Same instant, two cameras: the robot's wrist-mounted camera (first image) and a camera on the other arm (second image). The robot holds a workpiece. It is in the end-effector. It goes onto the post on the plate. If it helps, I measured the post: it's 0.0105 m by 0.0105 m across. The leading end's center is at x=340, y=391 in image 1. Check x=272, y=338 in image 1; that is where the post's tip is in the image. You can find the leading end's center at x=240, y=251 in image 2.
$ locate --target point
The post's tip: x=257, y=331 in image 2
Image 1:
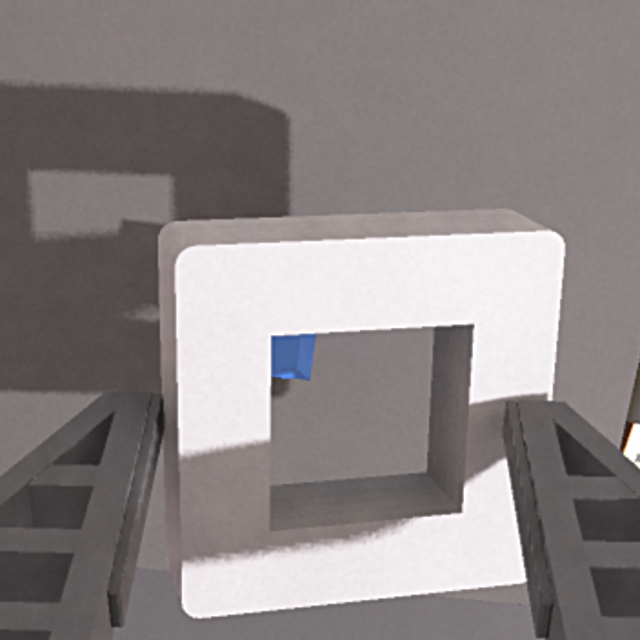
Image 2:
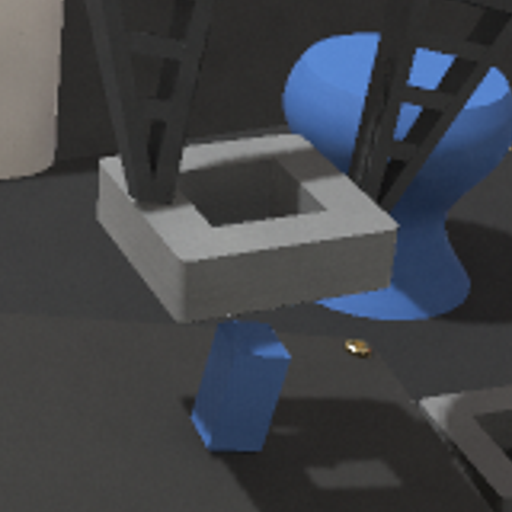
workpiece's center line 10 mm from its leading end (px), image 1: x=367, y=423
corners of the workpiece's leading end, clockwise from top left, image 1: x=157, y=221, x=520, y=207, x=496, y=537, x=165, y=569
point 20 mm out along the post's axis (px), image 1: x=275, y=393
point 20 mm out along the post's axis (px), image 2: x=288, y=230
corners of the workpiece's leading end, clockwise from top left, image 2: x=94, y=217, x=292, y=188, x=394, y=288, x=178, y=326
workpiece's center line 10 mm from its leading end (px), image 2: x=244, y=198
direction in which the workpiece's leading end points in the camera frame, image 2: [-0.11, 0.78, 0.61]
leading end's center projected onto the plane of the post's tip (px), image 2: x=217, y=326
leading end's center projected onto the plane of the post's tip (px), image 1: x=332, y=351
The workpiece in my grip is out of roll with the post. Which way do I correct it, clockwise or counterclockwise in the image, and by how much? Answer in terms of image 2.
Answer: Clockwise, by 6°.
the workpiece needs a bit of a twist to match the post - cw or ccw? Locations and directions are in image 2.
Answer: cw
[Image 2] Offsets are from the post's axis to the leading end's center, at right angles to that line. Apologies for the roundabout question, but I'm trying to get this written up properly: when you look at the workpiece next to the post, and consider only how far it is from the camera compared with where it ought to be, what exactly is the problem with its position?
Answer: It's too close to the camera
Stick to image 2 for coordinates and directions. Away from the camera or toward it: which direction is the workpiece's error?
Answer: Toward the camera.
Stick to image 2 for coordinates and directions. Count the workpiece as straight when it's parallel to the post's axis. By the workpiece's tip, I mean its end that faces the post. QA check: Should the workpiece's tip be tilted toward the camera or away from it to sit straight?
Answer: The tip should be tilted 6° toward the camera.
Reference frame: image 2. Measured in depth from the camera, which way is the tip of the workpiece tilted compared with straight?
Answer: Away from the camera
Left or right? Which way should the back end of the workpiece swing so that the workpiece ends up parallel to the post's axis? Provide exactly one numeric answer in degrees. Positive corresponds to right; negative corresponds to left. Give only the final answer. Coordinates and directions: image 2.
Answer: 10
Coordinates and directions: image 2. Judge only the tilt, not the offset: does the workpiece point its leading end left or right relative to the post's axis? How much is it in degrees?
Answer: right, 10°
